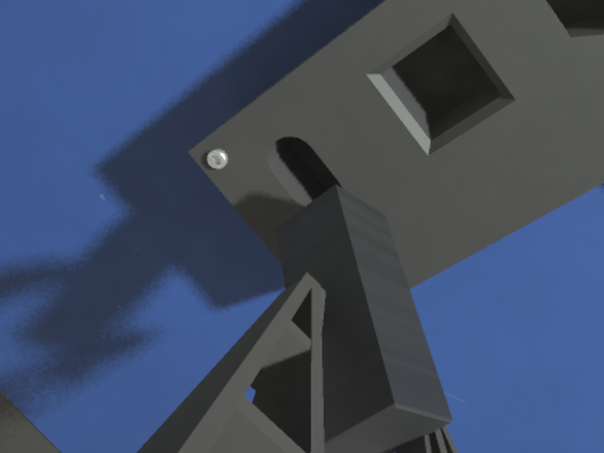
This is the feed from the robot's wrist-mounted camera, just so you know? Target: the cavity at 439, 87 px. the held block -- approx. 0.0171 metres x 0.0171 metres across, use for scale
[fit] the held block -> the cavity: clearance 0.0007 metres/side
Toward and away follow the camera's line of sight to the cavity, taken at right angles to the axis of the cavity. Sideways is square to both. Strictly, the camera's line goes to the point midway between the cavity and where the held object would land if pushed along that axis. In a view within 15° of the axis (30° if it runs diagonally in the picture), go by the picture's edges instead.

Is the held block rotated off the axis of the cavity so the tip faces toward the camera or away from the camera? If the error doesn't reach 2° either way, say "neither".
Toward
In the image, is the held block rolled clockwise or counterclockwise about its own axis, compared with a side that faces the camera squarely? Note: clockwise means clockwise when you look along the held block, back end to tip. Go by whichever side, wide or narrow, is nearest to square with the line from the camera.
Counterclockwise
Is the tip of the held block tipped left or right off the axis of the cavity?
Left
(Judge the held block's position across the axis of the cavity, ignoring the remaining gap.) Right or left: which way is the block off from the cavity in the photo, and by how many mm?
Left, 10.2 mm
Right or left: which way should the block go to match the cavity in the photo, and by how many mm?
Right, 10.2 mm
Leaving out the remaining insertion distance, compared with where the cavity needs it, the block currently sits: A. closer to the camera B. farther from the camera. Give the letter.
B
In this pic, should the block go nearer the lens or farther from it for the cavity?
Nearer
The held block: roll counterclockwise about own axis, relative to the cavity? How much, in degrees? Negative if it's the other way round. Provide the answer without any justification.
1
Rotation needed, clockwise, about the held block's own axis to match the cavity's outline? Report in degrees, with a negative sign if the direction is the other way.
1
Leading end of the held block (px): (330, 220)
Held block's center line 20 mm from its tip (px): (351, 301)
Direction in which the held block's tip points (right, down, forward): [-0.23, -0.67, 0.70]
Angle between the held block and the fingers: 32°
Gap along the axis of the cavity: 10.6 mm
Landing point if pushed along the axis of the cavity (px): (341, 198)
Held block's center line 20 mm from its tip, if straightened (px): (305, 270)
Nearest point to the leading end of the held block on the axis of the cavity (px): (435, 101)
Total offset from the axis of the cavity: 35.4 mm
